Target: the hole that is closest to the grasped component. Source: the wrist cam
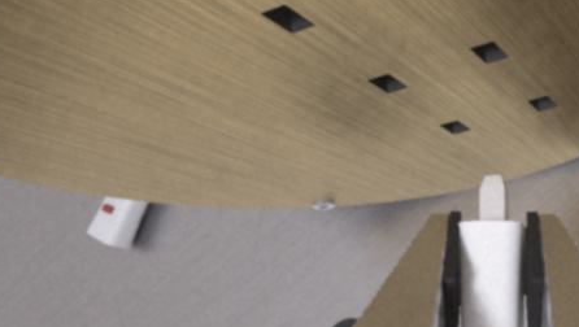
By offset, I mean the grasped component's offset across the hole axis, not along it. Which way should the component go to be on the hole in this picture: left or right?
right
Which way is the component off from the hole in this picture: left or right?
left
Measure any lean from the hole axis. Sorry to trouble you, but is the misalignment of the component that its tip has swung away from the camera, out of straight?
No
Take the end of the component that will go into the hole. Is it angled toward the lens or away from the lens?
Toward the lens
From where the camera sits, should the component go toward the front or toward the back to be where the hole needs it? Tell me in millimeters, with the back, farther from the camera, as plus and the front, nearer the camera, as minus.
+4.6 mm
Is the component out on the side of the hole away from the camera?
No
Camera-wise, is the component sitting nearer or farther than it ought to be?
nearer
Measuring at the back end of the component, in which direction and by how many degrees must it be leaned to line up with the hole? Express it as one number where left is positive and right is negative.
-7°
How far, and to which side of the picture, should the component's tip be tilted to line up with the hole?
7° to the left
